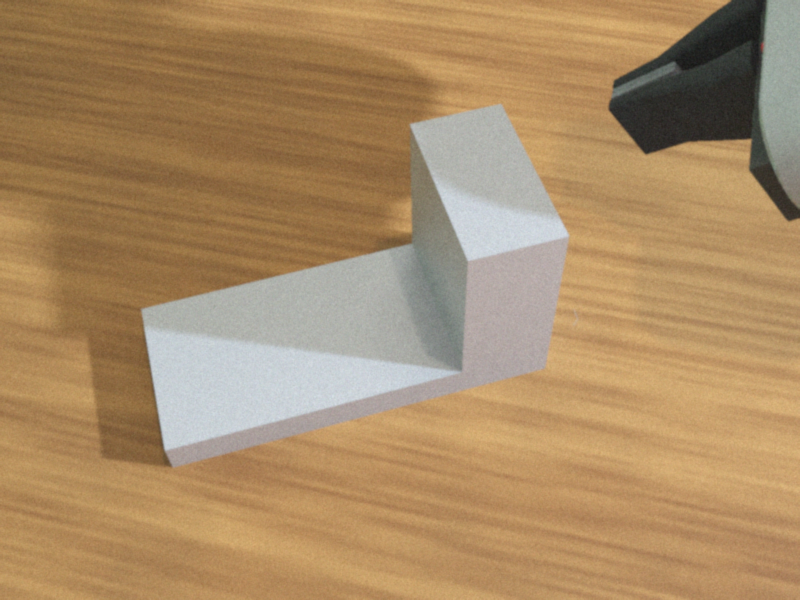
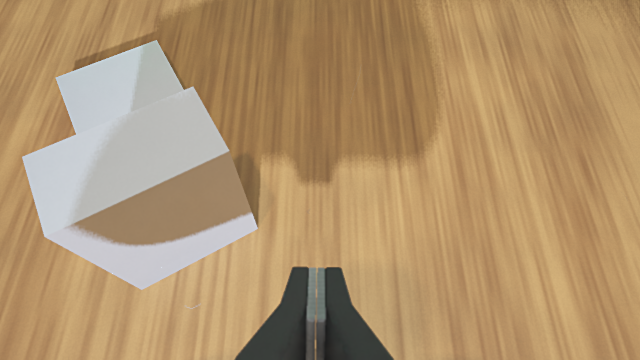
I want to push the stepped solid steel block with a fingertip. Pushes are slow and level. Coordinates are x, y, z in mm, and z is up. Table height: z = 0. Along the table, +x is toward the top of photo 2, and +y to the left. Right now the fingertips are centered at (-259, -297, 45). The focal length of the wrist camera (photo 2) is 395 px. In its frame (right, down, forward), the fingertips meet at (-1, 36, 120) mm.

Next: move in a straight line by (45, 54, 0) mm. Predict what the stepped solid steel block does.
It slides along with almost no turn.

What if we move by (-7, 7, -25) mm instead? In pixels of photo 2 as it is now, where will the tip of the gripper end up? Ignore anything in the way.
(295, 331)

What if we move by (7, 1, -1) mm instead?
(313, 276)
